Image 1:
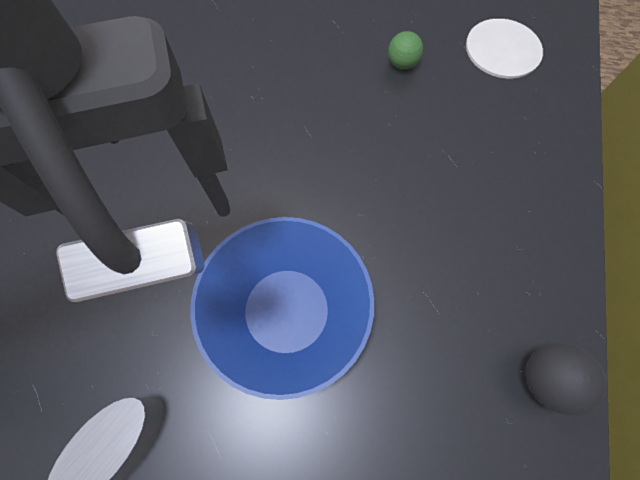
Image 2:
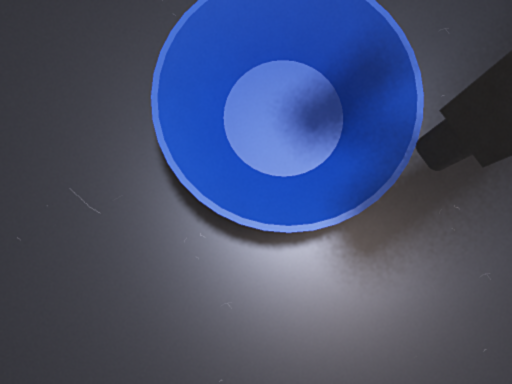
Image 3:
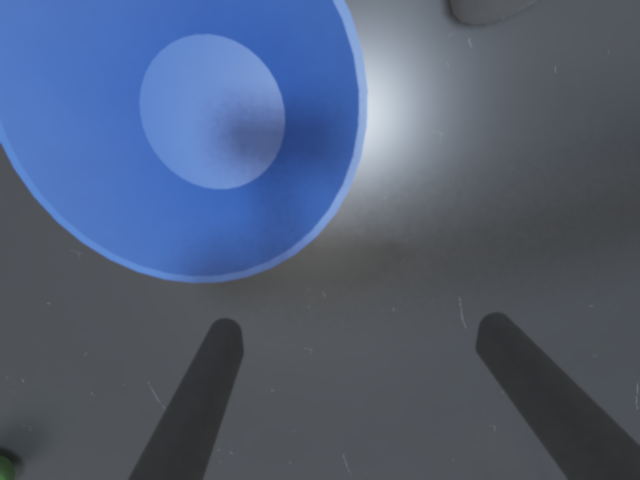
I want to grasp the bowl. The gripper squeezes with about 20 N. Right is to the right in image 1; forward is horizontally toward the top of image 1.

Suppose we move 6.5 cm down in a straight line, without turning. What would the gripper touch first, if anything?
The bowl
